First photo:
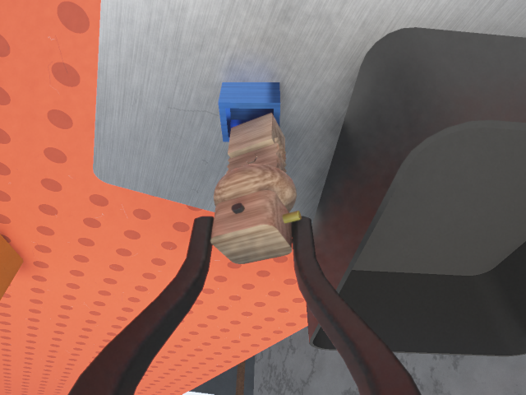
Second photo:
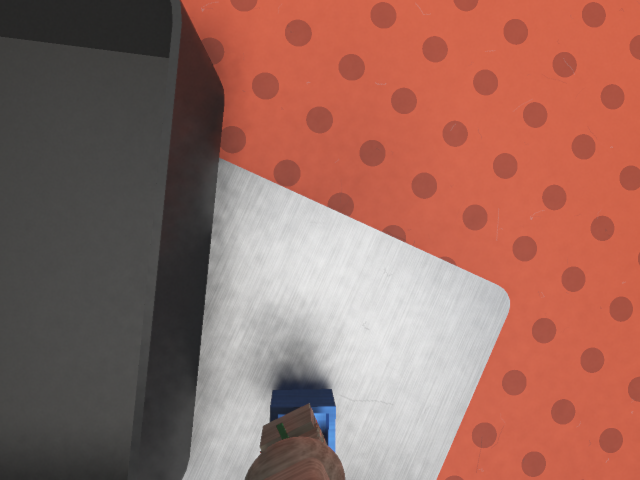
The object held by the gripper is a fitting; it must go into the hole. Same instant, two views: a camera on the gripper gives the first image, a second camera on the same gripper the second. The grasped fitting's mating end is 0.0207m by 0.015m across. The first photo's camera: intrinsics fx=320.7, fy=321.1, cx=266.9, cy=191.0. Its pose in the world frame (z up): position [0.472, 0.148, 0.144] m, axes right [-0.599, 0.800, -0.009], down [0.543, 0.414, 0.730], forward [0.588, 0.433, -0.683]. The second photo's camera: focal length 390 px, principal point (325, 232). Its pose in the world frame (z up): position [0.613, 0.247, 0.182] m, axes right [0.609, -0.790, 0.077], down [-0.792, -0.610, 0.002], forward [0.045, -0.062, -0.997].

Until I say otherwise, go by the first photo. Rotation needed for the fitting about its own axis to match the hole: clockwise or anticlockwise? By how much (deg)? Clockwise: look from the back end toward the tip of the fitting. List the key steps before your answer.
Across its tip, its midline runs from (240, 138) to (277, 124)
Matched to the hole, that would run from (237, 131) to (279, 131)
So it's rolled about 25° anticlockwise
So: clockwise, 25°

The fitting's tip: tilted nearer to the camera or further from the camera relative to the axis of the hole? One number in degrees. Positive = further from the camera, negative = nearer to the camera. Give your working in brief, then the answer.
Tip at (258, 131)
50 mm back along its center line: (253, 218)
If it were straight, that would be at (254, 214)
The difference has a component of 4.1 px further from the camera
At about 1.71 px/mm, that's 4.1 / 1.71 = 2.4 mm
Its back end leans asin(2.4 / 50) = 3° that way, so its tip points nearer to the camera
So: -3

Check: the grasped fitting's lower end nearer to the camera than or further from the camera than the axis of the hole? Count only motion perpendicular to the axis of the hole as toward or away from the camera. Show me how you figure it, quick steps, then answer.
The first photo: tip at (258, 131), hole at (250, 123)
The second photo: tip at (293, 429), hole at (302, 433)
Let g be the gap along the axis, d the offset away from the first photo's camera, and s the offset to the right in the first photo
s ≈ 4.1 mm
In the first photo it looks 3.3 mm out along the axis: 0.58 g + 0.82 d - 0.02 s = 3.3
In the second photo it looks -1.4 mm out along the axis: 0.46 g - 0.88 d - 0.12 s = -1.4
Solving: g = 2.5 mm, d = 2.3 mm
So: further

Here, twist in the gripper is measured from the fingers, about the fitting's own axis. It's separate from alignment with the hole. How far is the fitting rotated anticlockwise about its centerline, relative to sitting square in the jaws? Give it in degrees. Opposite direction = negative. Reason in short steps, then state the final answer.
Across its tip, its midline runs from (240, 138) to (277, 124)
Square in the fingers, that would run from (237, 131) to (279, 131)
So it's rolled about 25° anticlockwise
So: 25
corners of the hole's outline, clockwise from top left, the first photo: (225, 108), (273, 108), (273, 137), (228, 137)
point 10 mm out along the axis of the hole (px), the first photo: (249, 136)
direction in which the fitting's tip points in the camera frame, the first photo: [0.02, -0.76, 0.65]
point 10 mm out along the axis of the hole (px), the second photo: (303, 446)
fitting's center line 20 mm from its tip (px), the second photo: (293, 455)
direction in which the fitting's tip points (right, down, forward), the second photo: [-0.09, 0.04, 1.00]
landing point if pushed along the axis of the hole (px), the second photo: (293, 426)
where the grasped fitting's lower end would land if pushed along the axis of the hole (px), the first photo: (258, 128)

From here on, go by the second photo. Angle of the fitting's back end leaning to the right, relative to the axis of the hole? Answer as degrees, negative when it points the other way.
1

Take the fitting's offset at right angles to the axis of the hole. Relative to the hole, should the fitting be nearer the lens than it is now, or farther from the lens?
Farther

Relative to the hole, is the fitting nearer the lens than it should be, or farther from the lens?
Nearer
